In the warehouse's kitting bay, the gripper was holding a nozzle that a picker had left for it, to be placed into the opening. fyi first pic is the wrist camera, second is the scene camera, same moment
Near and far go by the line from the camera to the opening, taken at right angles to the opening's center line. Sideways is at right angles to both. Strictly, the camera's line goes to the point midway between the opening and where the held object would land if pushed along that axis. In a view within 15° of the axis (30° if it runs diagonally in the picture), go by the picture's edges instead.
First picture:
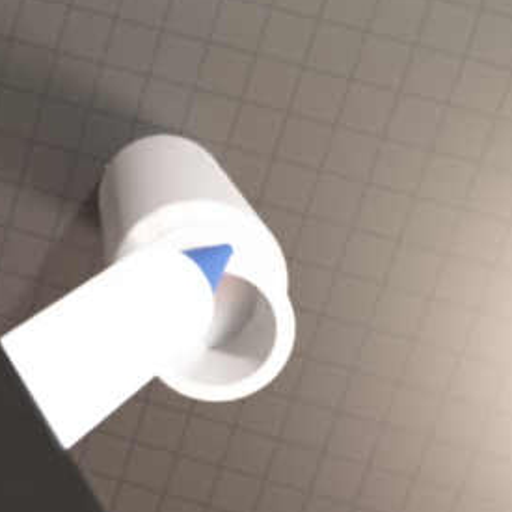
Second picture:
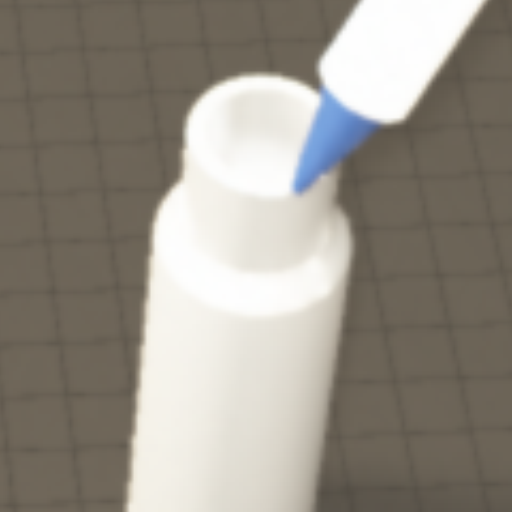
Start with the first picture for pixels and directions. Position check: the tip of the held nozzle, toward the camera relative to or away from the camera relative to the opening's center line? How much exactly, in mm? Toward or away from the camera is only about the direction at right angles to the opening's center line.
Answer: 12.0 mm toward
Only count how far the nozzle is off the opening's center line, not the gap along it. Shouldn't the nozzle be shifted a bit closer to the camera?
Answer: No
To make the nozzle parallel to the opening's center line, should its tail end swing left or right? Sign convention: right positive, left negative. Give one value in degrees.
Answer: 33
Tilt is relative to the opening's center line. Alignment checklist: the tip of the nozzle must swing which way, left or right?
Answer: left
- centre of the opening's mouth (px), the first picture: (215, 329)
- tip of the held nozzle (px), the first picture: (227, 249)
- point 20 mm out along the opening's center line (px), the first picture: (233, 374)
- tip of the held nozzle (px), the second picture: (295, 190)
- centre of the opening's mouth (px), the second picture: (266, 133)
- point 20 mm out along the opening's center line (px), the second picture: (276, 49)
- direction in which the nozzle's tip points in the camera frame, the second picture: [-0.46, 0.79, 0.41]
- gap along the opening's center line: 2.0 mm
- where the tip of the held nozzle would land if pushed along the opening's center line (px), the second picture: (294, 198)
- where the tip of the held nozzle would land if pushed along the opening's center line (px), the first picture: (225, 245)
